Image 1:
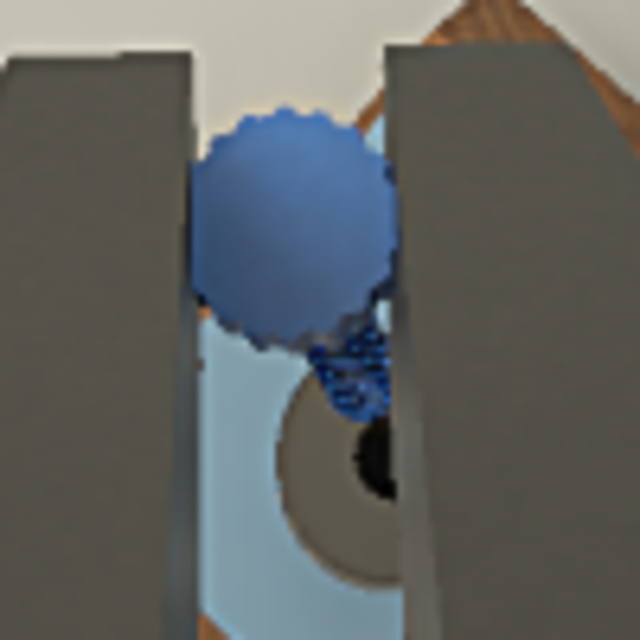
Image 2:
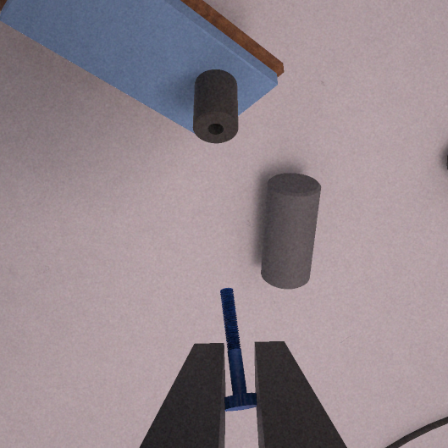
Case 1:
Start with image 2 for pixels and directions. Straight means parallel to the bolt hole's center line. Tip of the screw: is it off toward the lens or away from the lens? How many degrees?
Toward the lens, 7°
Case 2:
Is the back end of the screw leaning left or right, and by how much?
Right, 7°
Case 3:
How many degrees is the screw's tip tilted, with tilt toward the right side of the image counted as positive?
-7°
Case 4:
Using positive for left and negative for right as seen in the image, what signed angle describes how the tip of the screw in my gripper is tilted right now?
7°
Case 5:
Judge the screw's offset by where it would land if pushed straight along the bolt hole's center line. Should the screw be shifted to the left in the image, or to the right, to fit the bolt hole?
It should be shifted to the left.
